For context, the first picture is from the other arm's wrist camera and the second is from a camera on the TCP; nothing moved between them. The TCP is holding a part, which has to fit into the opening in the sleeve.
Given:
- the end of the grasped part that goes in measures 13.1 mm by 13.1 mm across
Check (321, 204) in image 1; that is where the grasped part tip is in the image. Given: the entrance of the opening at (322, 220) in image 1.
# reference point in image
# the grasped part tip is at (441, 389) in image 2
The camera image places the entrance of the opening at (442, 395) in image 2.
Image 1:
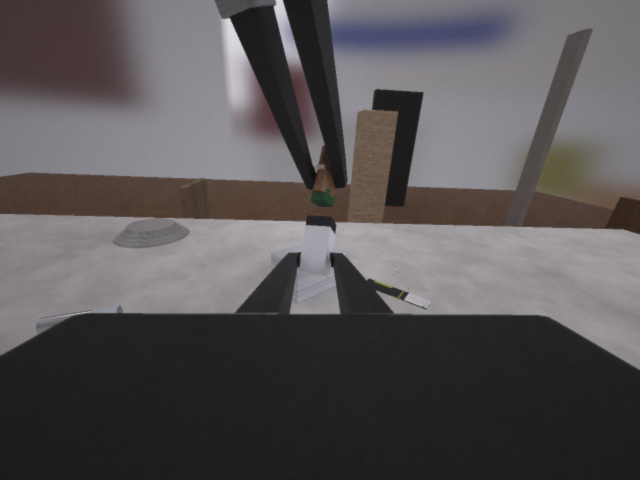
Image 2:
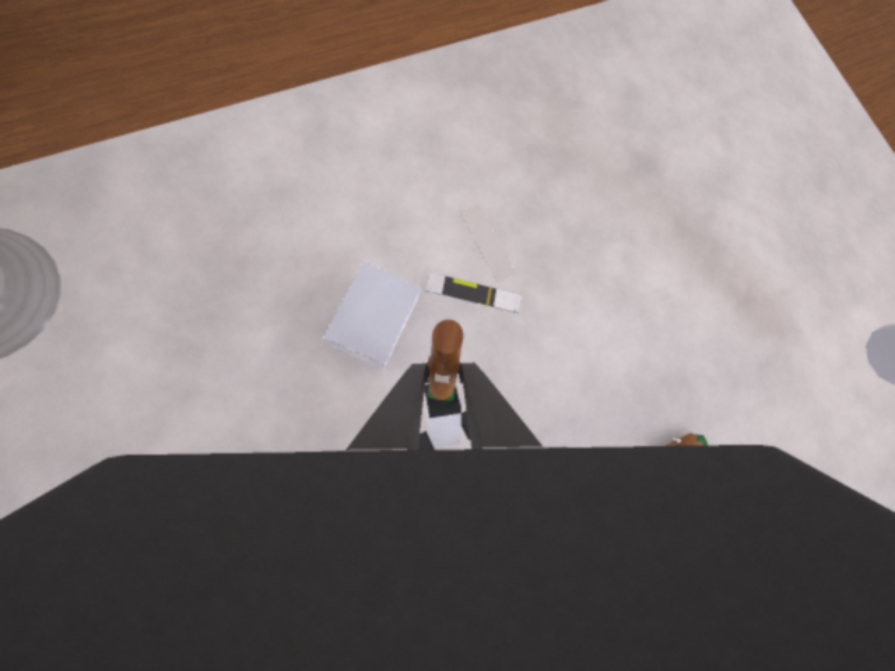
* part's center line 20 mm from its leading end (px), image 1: (327, 178)
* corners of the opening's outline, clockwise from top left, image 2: (426, 386), (453, 382), (458, 404), (430, 408)
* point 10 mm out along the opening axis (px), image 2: (442, 383)
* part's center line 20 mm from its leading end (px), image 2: (444, 365)
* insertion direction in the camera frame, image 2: [0.00, 0.72, 0.69]
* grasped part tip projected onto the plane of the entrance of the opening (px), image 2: (441, 401)
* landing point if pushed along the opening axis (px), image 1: (319, 218)
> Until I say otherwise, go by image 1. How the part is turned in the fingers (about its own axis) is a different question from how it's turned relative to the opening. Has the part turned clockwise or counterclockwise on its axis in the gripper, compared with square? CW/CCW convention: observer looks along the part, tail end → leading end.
clockwise
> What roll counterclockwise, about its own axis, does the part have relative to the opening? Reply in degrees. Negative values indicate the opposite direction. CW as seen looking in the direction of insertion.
-17
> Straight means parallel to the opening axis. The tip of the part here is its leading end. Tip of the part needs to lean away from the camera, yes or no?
No
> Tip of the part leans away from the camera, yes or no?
Yes
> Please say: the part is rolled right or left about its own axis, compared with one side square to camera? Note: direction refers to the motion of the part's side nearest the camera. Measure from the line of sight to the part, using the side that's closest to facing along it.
left
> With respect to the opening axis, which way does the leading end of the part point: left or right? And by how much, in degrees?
3° left
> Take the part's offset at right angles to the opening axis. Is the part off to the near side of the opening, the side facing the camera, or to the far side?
near
